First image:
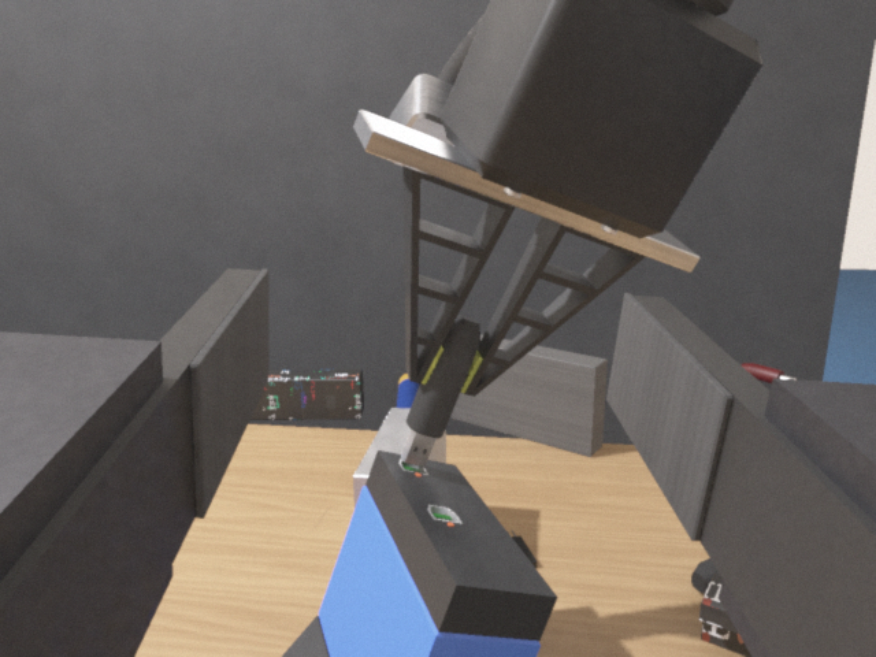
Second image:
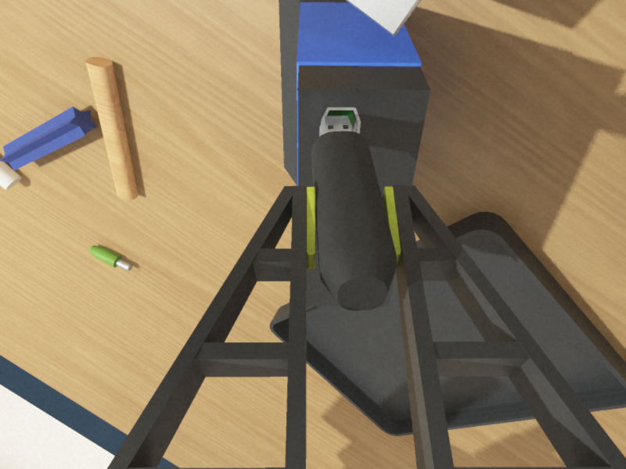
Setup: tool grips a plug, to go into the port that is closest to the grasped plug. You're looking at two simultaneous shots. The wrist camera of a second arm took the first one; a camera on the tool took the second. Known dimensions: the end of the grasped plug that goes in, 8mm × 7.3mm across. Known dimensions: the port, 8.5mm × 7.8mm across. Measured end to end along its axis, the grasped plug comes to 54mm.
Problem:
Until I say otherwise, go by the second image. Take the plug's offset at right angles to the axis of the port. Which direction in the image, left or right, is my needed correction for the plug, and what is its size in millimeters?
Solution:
Right, 1 mm
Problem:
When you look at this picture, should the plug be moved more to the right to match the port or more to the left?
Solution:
right
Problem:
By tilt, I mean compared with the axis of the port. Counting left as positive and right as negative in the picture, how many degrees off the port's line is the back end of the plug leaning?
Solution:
-2.2°
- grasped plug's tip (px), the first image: x=411, y=460
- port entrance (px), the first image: x=412, y=466
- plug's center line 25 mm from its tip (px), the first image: x=437, y=395
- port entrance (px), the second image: x=340, y=124
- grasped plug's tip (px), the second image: x=335, y=129
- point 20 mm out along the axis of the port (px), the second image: x=344, y=169
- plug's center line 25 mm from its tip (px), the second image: x=345, y=188
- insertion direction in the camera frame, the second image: [0.00, -0.66, 0.75]
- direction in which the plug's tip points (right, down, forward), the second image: [-0.04, -0.66, 0.75]
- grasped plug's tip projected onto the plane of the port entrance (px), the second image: x=335, y=124
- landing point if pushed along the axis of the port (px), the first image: x=409, y=466
